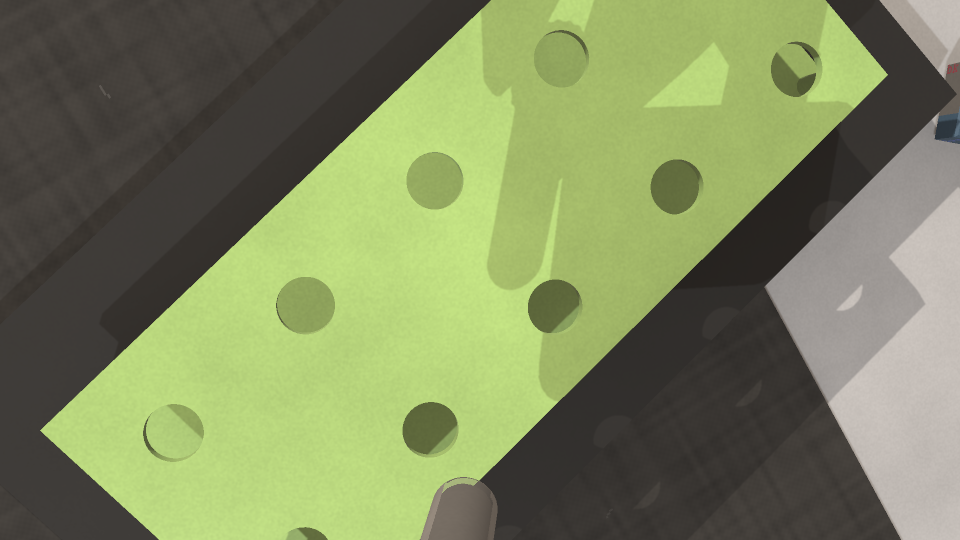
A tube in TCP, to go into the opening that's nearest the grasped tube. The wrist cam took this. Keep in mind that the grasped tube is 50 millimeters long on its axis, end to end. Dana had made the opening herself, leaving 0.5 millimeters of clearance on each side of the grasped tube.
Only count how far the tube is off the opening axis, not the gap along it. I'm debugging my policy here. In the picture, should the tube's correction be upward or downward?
Upward
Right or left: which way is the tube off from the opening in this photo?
It's off to the right.
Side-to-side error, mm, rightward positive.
1.9 mm
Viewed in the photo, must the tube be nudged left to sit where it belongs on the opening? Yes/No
Yes
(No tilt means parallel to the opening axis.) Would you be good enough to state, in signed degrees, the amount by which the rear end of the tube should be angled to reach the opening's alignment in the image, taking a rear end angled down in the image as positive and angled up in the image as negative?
-5.3°
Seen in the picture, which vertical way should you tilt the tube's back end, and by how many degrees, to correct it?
Up, 5.3°
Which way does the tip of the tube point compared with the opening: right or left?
Right
